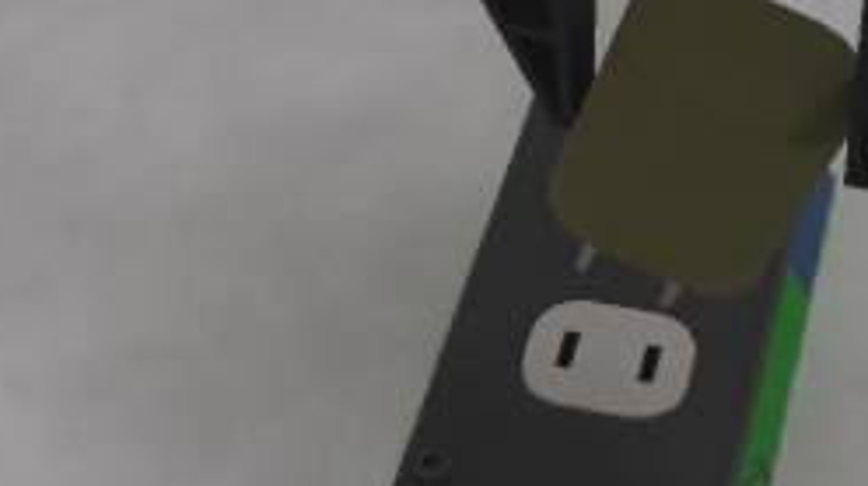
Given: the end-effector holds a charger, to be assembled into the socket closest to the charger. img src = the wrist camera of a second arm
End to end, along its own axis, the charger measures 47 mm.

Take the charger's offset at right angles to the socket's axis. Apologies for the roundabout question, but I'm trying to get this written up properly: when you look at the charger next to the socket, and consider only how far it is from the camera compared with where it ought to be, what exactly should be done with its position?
Move it farther from the camera
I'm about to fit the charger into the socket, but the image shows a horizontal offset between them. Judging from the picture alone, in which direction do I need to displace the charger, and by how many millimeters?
Left, 2.7 mm.
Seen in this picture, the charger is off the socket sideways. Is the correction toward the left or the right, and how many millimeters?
Toward the left, 2.7 mm
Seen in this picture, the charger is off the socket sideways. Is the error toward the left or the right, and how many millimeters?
Toward the right, 2.7 mm
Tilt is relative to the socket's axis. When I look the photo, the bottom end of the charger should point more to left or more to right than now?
right
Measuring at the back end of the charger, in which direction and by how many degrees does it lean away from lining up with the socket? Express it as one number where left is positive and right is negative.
-17°
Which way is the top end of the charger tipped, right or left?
It's tipped right.
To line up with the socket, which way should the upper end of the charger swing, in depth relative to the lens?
Away from the lens
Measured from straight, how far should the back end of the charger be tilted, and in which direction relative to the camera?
5°, away from the camera
